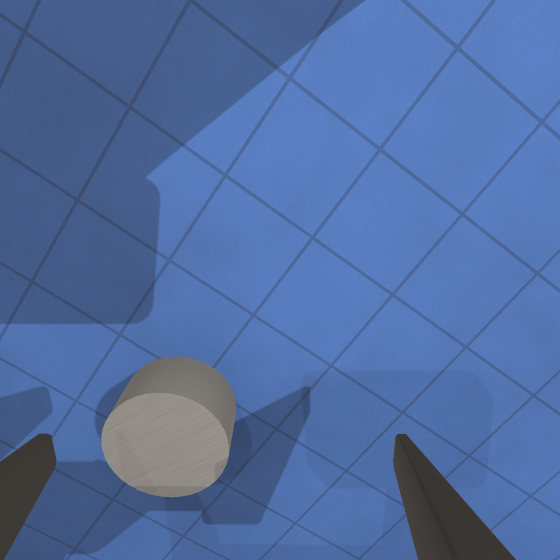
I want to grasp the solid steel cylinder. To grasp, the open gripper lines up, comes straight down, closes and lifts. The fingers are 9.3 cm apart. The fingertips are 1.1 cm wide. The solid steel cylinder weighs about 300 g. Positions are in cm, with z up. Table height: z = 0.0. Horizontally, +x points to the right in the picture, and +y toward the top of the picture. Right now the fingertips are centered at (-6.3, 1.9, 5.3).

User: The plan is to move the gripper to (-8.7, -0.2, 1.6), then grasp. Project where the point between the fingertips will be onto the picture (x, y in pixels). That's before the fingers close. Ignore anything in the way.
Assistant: (175, 425)

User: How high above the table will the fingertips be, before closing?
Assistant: 1.6 cm

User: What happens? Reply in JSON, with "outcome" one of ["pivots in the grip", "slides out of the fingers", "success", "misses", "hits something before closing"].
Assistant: {"outcome": "success"}
